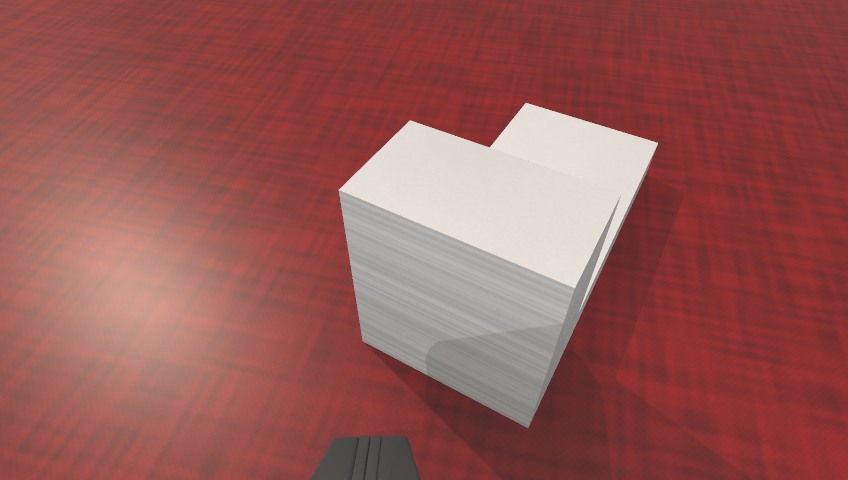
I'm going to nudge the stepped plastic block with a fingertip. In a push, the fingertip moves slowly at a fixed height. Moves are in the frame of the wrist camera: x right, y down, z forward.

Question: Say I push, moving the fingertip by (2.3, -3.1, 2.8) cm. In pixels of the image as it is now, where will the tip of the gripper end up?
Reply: (469, 285)

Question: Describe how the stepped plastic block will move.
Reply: It slides along with almost no turn.
